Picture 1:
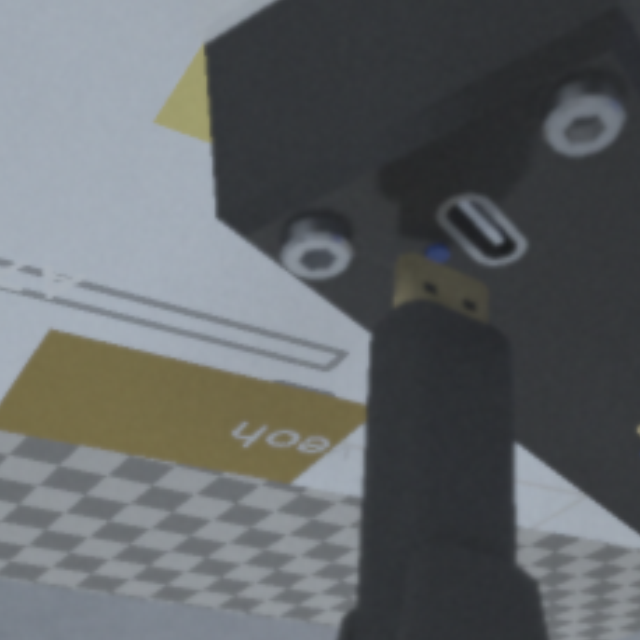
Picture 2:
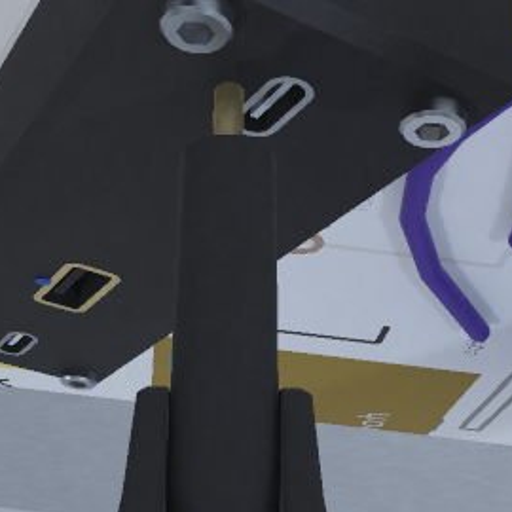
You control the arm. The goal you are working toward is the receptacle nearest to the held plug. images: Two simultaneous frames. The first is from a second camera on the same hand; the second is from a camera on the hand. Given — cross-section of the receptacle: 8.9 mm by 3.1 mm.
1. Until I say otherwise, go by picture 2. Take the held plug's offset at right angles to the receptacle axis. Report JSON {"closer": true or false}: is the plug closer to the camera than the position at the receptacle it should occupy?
{"closer": true}
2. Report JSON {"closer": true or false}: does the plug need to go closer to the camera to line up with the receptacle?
{"closer": false}
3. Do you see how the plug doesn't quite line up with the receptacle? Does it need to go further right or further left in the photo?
It needs to go further right.
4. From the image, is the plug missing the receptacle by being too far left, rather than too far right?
Yes
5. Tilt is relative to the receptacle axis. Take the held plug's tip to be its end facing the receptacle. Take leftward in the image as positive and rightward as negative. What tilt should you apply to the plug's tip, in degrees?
-4°
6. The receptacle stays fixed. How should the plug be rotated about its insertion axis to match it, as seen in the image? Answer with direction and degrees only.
clockwise 28 degrees
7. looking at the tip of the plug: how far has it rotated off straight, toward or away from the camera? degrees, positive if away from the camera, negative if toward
+12°
